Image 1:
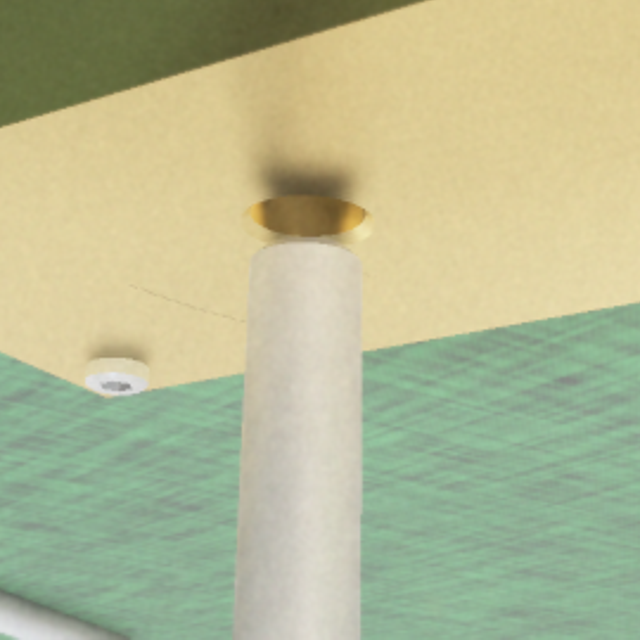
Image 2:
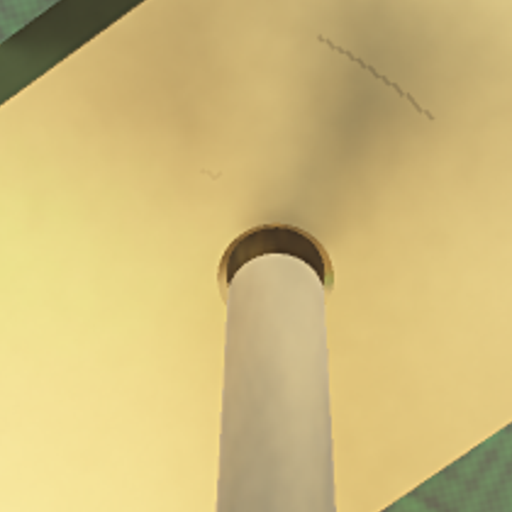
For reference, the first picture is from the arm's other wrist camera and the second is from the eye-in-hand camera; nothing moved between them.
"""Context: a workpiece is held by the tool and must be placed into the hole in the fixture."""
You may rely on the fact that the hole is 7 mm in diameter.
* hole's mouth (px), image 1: [307, 223]
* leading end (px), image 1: [306, 254]
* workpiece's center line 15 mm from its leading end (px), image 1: [299, 512]
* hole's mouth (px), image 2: [275, 277]
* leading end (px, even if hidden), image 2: [276, 294]
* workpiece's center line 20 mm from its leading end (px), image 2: [276, 482]
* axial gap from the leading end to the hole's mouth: 2.0 mm
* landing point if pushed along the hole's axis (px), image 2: [276, 278]
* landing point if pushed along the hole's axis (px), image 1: [306, 223]
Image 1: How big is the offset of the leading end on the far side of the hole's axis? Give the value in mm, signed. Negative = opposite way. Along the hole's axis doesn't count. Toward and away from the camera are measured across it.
-0.1
